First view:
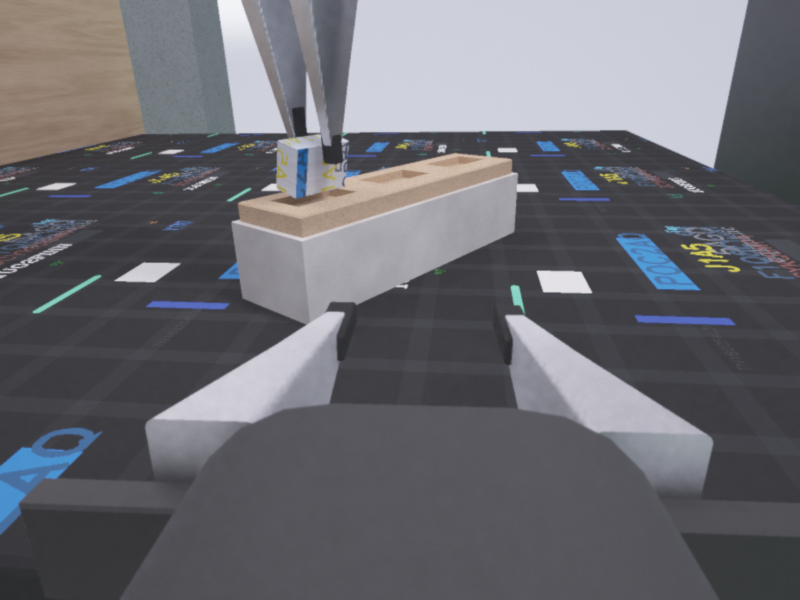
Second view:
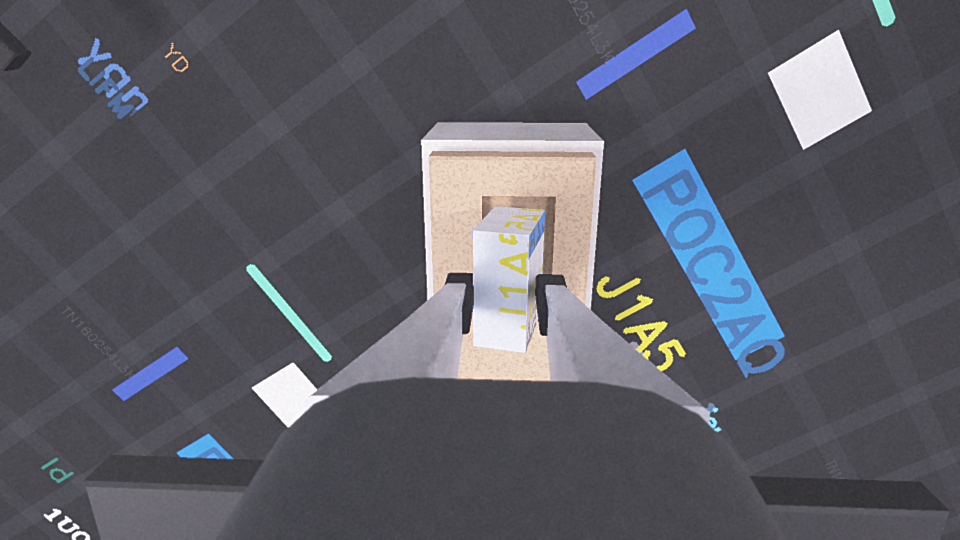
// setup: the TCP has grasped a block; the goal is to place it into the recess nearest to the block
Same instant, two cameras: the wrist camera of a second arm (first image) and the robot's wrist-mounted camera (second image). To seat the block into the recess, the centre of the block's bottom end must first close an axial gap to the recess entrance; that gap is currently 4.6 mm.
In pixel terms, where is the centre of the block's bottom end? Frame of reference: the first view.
(311, 187)
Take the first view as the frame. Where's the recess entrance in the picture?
(314, 196)
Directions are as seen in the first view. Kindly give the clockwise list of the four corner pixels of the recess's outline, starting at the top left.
(269, 200), (328, 186), (357, 191), (297, 206)
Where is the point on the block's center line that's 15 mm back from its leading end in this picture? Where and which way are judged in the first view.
(313, 159)
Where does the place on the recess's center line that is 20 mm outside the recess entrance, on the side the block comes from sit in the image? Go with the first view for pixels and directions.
(311, 156)
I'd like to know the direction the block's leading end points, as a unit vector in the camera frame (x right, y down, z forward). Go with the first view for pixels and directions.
[-0.14, 0.84, 0.52]
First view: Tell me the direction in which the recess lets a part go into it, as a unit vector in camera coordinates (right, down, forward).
[0.02, 0.92, 0.40]
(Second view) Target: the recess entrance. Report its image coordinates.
(517, 260)
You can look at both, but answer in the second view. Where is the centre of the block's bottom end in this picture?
(518, 261)
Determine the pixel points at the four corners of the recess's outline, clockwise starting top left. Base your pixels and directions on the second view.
(481, 195), (556, 196), (549, 319), (481, 318)
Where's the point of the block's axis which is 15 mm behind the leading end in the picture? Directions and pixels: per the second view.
(507, 280)
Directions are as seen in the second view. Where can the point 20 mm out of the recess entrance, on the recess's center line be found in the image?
(518, 286)
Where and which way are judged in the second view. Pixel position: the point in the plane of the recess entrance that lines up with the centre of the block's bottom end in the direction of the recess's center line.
(518, 256)
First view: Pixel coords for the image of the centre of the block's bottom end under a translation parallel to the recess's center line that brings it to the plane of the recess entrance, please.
(312, 196)
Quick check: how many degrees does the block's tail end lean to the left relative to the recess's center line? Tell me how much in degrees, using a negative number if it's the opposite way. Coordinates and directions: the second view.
+12
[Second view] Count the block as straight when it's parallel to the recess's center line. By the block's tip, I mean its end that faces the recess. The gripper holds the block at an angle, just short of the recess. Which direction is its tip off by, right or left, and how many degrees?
Right, 12 degrees
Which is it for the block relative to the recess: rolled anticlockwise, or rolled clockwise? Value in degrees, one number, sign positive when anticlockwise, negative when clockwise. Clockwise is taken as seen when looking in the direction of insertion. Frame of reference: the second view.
0
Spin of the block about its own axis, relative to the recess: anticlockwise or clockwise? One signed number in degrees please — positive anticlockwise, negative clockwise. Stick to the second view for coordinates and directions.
0
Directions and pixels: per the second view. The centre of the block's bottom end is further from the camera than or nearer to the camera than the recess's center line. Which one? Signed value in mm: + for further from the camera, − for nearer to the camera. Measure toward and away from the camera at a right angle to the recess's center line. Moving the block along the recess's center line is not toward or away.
-1.2
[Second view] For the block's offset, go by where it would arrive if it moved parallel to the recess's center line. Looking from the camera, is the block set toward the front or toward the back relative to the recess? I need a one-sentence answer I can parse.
It is set toward the front.
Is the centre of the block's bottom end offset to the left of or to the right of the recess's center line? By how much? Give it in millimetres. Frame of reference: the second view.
0.4 mm right
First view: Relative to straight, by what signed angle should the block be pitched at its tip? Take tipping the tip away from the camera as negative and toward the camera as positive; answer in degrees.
+10°
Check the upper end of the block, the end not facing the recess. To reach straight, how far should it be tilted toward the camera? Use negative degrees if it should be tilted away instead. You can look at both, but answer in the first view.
-10°
